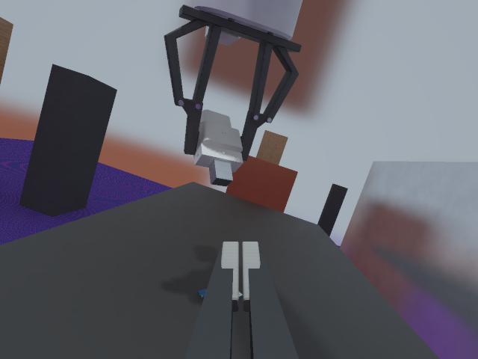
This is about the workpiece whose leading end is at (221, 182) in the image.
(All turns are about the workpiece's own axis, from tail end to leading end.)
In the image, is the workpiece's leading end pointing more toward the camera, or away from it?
Toward

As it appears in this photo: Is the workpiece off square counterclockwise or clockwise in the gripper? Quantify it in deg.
Clockwise, 9°

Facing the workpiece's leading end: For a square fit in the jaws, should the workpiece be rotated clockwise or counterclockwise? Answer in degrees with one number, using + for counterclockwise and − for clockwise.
9
